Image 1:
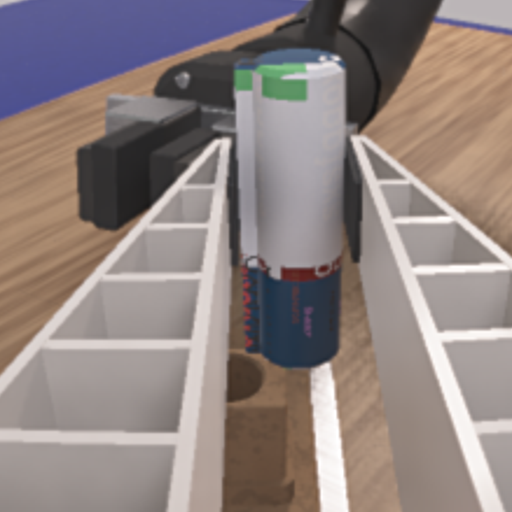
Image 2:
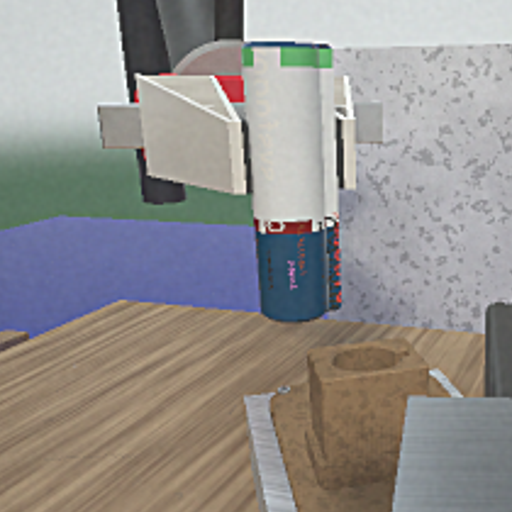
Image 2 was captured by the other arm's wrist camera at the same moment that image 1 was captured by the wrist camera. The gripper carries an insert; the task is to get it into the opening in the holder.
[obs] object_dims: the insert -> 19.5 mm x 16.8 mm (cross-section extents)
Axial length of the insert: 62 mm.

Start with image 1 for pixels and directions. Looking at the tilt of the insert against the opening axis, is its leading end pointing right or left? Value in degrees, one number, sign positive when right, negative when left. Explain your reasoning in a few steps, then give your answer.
Leading end at (299, 349)
50 mm back along its center line: (298, 122)
If it were straight, that would be at (302, 123)
The difference has a component of 4.2 px left
At about 5.54 px/mm, that's 4.2 / 5.54 = 0.8 mm
Its tail end leans asin(0.8 / 50) = 1° that way, so its leading end points right
Answer: 1
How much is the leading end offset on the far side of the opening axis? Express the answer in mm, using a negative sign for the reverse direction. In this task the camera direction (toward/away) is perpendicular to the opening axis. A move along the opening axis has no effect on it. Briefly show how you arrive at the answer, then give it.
Image 1: leading end at (299, 349), opening at (224, 376)
Image 2: leading end at (295, 313), opening at (366, 357)
Let g be the gap along the axis, d the offset away from image 1's camera, and s the offset to the right in image 1
s ≈ 16.0 mm
In image 1 it looks 5.0 mm out along the axis: 0.79 g + 0.61 d - 0.03 s = 5.0
In image 2 it looks 11.5 mm out along the axis: 0.93 g - 0.37 d - 0.09 s = 11.5
Solving: g = 11.5 mm, d = -6.0 mm
Answer: -6.0
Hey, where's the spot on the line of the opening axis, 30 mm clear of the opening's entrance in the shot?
(220, 259)
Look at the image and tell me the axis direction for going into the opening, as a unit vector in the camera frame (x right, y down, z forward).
[0.01, 0.90, 0.43]
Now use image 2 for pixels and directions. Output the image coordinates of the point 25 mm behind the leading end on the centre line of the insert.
(289, 212)
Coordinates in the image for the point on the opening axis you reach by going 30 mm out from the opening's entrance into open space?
(361, 239)
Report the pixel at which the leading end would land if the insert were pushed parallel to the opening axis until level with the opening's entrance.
(298, 356)
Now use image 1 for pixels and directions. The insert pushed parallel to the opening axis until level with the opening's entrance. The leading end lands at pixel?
(298, 392)
